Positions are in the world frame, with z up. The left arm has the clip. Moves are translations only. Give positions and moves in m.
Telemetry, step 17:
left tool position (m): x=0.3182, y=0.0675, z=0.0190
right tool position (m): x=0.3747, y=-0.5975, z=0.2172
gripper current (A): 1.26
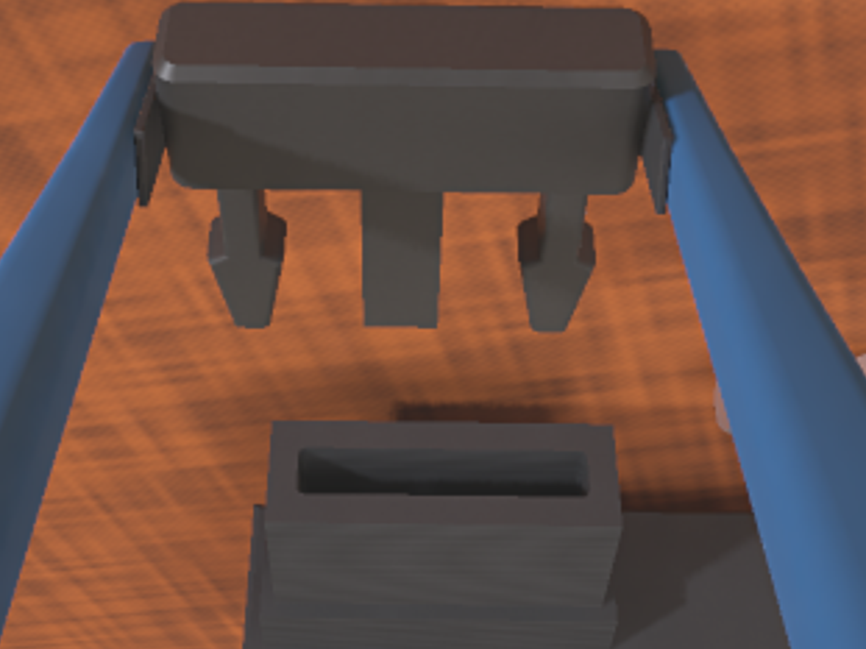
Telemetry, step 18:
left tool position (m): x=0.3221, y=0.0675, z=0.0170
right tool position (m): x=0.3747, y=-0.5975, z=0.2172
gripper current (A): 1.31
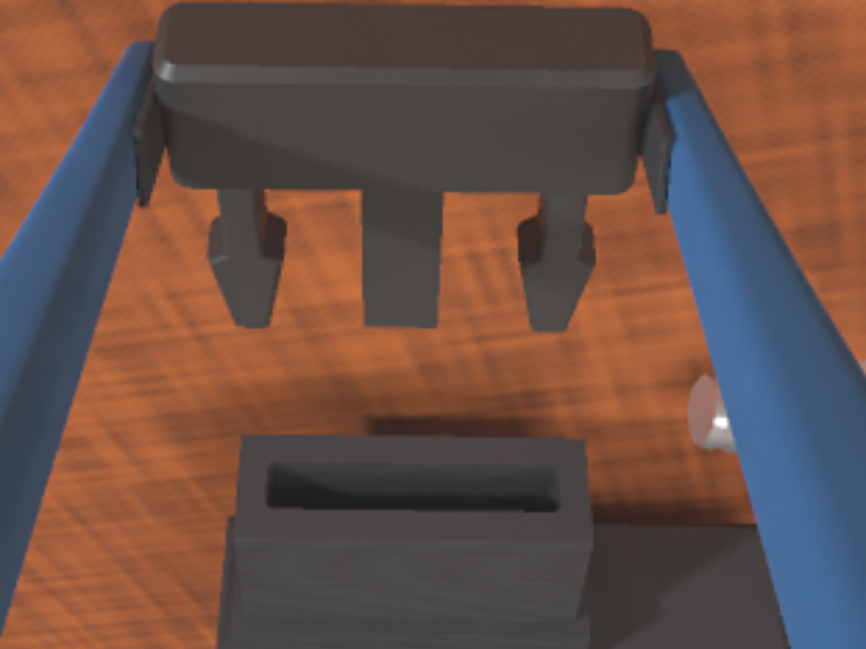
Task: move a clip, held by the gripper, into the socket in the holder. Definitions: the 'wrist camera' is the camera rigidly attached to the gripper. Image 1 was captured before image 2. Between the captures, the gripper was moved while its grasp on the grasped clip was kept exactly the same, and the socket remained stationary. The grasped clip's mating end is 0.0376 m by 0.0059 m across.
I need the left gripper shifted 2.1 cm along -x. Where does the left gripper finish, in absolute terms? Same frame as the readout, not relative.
x=0.3011, y=0.0675, z=0.0170
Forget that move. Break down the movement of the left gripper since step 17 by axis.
x=0.0039, y=0.0000, z=-0.0020
